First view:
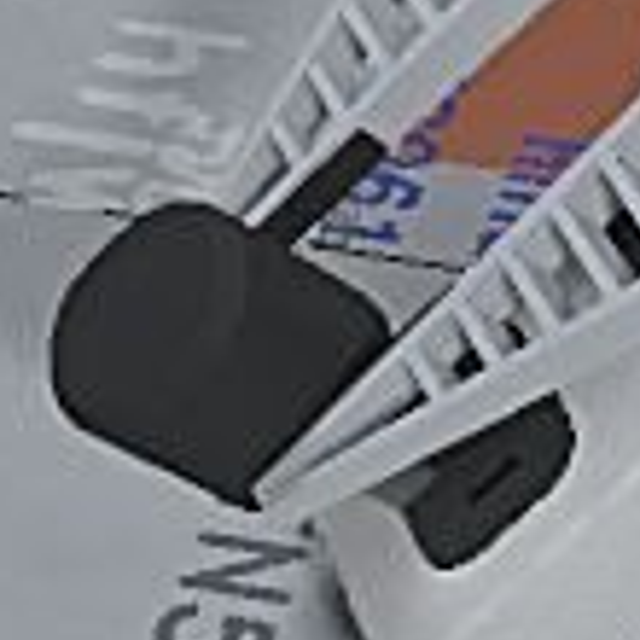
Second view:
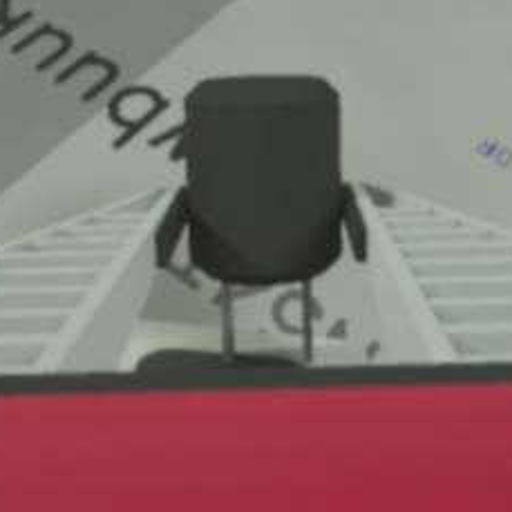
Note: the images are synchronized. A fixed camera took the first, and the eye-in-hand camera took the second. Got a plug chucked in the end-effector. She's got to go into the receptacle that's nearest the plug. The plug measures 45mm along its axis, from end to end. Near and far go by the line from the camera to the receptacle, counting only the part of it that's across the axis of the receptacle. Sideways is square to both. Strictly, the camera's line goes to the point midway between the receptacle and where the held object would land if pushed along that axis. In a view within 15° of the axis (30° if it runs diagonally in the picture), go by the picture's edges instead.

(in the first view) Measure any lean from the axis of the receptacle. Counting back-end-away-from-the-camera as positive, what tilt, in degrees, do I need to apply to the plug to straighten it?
6 degrees

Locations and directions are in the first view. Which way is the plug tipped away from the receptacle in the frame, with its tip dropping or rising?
rising

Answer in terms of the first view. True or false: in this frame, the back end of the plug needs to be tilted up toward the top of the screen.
True

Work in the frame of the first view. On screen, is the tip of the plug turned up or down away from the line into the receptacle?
up

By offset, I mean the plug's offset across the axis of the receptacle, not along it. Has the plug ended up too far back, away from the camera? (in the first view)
Yes

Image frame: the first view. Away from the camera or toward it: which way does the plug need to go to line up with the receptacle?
toward

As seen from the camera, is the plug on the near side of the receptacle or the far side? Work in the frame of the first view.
far

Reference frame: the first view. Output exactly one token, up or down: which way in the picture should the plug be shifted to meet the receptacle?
up

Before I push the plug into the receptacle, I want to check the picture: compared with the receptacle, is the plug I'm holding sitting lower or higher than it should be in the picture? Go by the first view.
lower

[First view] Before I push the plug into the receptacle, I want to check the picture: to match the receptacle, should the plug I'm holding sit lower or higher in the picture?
higher
